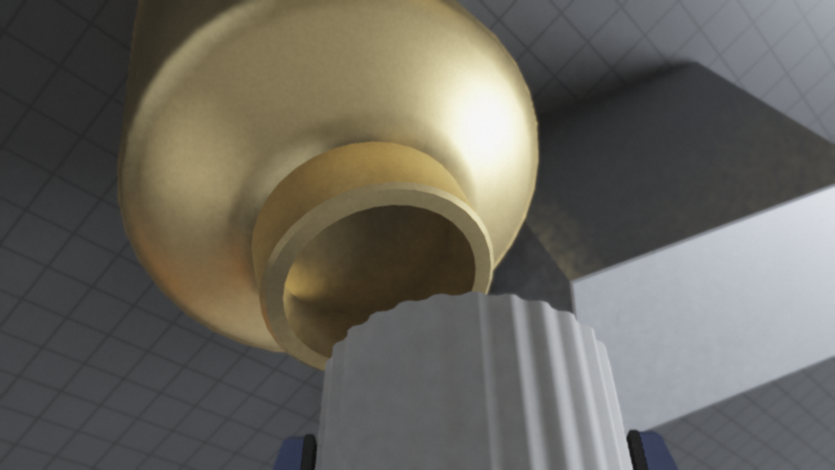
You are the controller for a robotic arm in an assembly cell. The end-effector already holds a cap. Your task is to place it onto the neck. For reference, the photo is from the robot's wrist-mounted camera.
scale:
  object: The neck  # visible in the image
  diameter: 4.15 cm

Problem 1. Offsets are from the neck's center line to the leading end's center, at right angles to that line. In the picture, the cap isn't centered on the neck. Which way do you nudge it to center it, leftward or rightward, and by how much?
Leftward, 6.9 mm
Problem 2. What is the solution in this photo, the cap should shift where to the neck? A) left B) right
A
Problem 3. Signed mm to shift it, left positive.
6.9 mm
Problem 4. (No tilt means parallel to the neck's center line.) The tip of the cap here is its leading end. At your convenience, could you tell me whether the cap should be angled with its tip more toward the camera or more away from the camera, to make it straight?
Away
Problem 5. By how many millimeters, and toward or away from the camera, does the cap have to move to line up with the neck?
13.4 mm toward the camera.
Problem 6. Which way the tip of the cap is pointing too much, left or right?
It points too much to the right.
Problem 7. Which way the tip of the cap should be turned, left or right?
It should be turned to the left.
